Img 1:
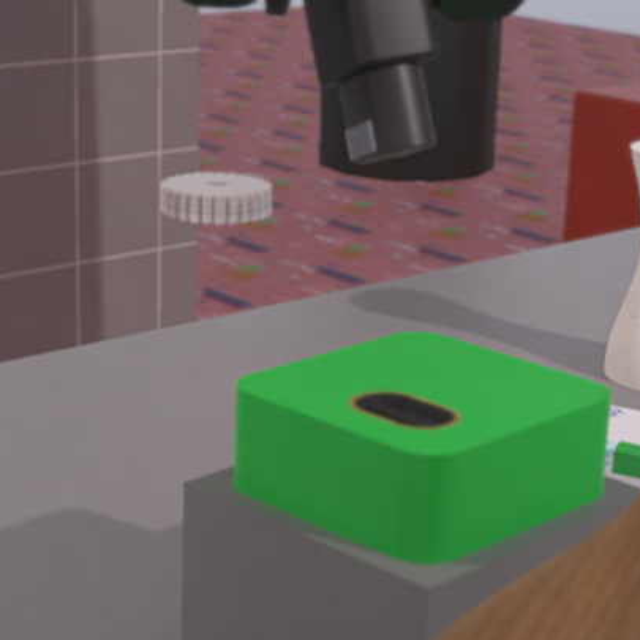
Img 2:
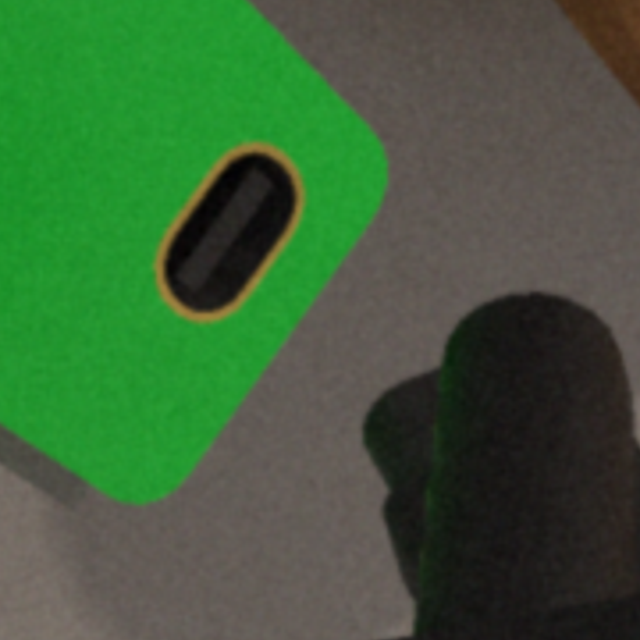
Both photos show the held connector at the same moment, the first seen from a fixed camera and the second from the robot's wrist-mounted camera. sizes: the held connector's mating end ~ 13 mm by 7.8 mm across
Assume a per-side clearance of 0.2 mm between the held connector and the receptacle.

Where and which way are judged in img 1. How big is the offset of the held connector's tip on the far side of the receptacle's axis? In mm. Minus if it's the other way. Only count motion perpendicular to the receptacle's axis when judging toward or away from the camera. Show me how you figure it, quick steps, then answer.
Img 1: tip at [394, 154], receptacle at [404, 410]
Img 2: tip at [451, 406], receptacle at [230, 233]
Let g be the gap along the axis, d the offset away from img 1's camera, and s the offset to the right in img 1
s ≈ -2.7 mm
In img 1 it looks 29.7 mm out along the axis: 0.94 g + 0.34 d = 29.7
In img 2 it looks 17.8 mm out along the axis: 0.6 g - 0.7 d - 0.4 s = 17.8
Solving: g = 30.7 mm, d = 2.4 mm
Answer: 2.4
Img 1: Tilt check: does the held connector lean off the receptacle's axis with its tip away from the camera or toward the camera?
toward
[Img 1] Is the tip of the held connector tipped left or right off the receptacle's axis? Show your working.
Tip at [394, 154]
10 mm back along its center line: [378, 69]
If it were straight, that would be at [398, 68]
The difference has a component of 21.0 px left
At about 8.65 px/mm, that's 21.0 / 8.65 = 2.4 mm
Its rear end leans asin(2.4 / 10) = 14° that way, so its tip points right
Answer: right
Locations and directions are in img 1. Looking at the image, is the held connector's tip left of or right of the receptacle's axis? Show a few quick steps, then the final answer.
Tip at [394, 154], receptacle at [404, 410]
Gap along the axis ≈ 30.7 mm
Pushed straight in, it lands at [382, 402]
Its miss has a component of 22.0 px left
Scale that way ≈ 8.22 px/mm
Offset = 22.0 / 8.22 = 2.7 mm
Answer: left
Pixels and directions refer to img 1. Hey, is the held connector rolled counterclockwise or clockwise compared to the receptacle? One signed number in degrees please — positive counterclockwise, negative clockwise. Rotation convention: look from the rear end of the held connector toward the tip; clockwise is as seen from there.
-26
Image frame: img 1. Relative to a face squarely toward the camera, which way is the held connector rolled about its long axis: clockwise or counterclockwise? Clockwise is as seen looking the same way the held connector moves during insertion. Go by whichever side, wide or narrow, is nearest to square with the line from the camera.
counterclockwise
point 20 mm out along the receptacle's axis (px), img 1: [412, 249]
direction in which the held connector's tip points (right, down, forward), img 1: [0.19, 0.98, 0.06]
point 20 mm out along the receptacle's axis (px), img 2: [385, 314]
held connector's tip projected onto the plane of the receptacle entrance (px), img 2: [205, 270]
